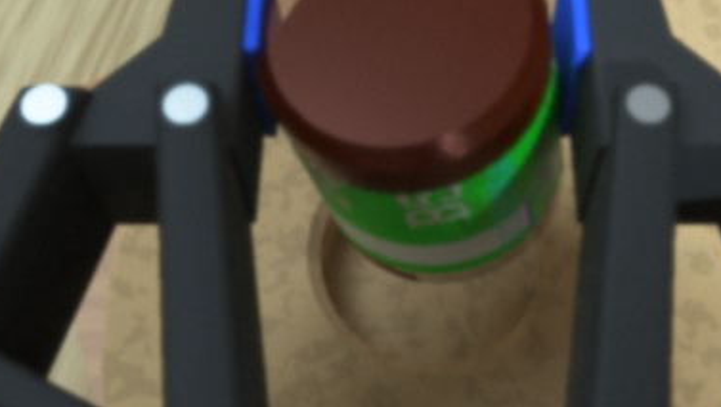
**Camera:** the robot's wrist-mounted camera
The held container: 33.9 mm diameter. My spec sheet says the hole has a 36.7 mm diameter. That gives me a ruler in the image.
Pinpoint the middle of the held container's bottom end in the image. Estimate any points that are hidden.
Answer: x=445, y=172

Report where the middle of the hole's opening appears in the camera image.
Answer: x=431, y=247

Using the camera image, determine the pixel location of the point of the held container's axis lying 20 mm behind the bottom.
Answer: x=426, y=112

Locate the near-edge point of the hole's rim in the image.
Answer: x=435, y=360

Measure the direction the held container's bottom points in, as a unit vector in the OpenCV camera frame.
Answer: [0.15, 0.49, 0.86]

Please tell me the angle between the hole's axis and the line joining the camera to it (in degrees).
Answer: 19

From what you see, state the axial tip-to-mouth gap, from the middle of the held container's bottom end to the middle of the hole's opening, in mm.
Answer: 27.1

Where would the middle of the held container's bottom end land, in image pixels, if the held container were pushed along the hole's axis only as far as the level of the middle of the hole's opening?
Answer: x=447, y=236

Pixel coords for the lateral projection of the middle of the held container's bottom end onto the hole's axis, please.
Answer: x=427, y=184

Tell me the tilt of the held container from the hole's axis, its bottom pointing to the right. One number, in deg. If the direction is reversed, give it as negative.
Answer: 7

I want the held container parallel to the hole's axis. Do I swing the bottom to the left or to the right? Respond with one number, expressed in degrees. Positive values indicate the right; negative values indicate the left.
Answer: -7

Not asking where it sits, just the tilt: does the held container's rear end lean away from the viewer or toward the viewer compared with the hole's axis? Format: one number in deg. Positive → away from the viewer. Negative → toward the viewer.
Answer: 0

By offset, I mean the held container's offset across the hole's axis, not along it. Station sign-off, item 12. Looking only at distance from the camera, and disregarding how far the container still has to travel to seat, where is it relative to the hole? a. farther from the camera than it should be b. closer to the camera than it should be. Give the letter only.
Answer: a
